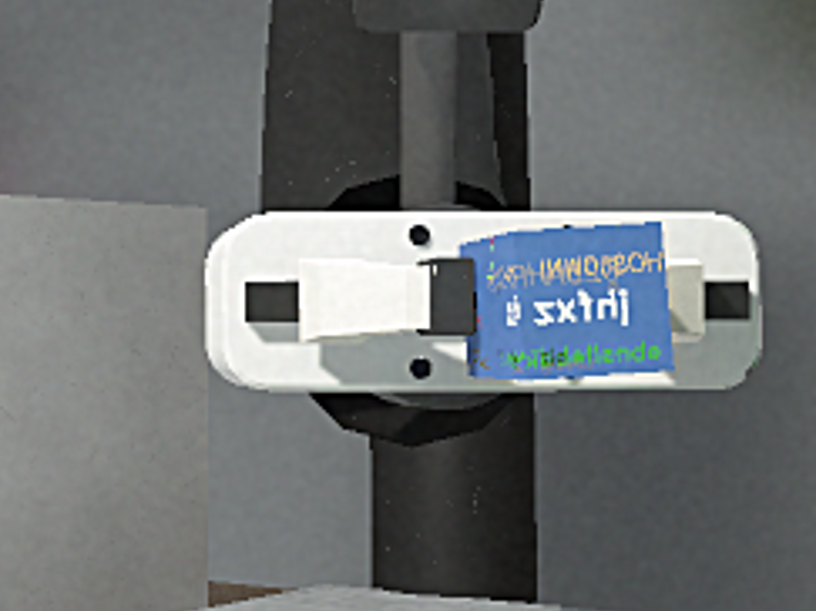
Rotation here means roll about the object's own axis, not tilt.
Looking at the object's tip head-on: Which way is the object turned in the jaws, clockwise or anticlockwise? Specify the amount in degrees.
4° anticlockwise
